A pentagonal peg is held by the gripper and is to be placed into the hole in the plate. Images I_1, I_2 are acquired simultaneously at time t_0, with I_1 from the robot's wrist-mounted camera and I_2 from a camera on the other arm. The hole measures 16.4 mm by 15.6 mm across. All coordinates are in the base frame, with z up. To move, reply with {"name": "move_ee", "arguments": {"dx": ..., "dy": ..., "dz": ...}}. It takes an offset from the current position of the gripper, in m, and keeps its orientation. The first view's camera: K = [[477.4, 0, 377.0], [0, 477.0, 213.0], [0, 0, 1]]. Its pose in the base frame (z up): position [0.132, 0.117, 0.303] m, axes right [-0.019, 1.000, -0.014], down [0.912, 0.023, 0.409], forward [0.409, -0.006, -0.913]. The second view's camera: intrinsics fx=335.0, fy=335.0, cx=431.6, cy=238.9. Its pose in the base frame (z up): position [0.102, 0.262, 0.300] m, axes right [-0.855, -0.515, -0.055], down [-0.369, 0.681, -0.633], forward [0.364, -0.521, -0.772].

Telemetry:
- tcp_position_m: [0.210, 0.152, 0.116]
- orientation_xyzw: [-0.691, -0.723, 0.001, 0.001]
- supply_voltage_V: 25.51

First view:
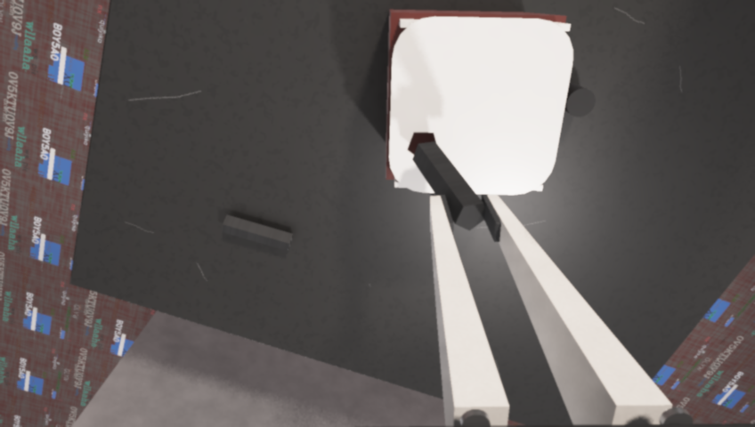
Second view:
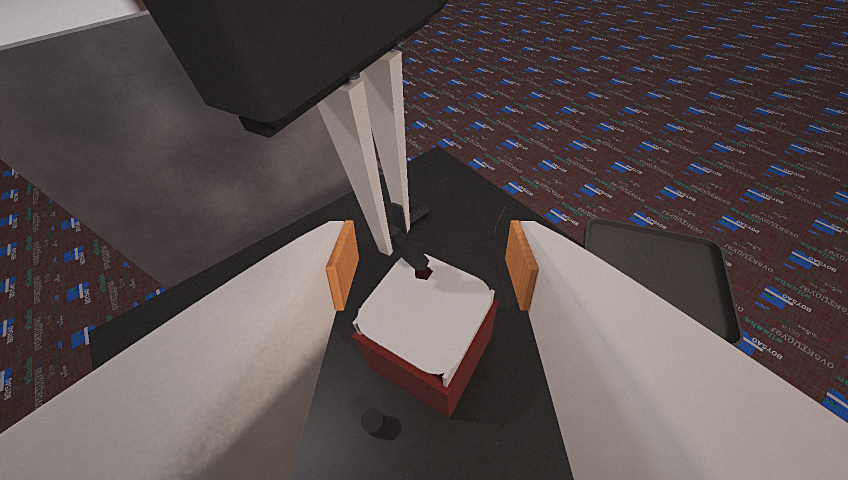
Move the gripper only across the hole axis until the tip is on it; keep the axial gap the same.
{"name": "move_ee", "arguments": {"dx": 0.000, "dy": 0.000, "dz": 0.000}}
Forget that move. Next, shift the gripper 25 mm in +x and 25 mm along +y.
{"name": "move_ee", "arguments": {"dx": 0.025, "dy": 0.025, "dz": 0.000}}
